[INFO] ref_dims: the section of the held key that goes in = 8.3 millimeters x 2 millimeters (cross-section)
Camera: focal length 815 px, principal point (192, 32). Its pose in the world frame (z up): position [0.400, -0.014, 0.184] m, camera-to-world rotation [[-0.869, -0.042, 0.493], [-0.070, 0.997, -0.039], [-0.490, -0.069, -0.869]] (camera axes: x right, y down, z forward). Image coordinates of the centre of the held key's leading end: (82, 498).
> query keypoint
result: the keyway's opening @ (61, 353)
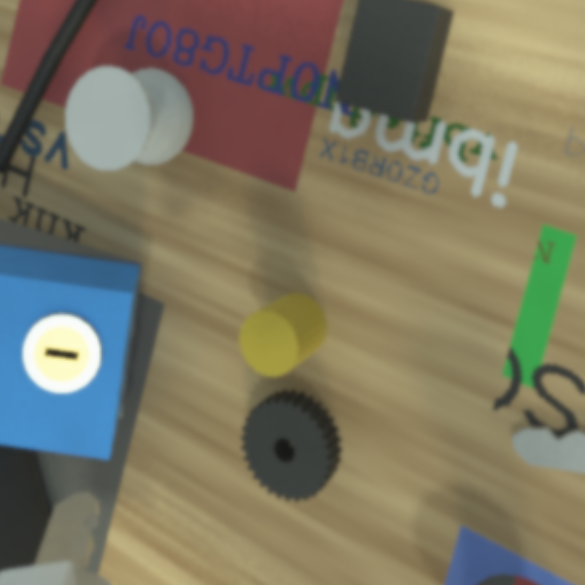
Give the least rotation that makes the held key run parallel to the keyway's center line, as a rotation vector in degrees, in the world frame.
[0, -1, 0]
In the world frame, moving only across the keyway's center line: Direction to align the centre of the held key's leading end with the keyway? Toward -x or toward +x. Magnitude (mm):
+x, 12.2 mm
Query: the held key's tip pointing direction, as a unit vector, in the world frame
[0.47, -0.03, -0.88]
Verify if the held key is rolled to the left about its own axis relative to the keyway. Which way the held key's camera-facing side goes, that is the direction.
Yes
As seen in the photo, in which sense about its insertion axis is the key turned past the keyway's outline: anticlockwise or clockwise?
anticlockwise
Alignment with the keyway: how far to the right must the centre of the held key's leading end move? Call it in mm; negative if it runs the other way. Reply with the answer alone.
-13.8
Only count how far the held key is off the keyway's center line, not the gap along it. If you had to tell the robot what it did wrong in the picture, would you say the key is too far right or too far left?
I'd say it's too far right.
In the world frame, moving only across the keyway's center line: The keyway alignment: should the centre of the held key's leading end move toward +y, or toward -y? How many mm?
-y, 1.1 mm
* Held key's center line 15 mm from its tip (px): (66, 551)
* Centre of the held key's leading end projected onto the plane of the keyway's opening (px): (117, 362)
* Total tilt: 1.2°
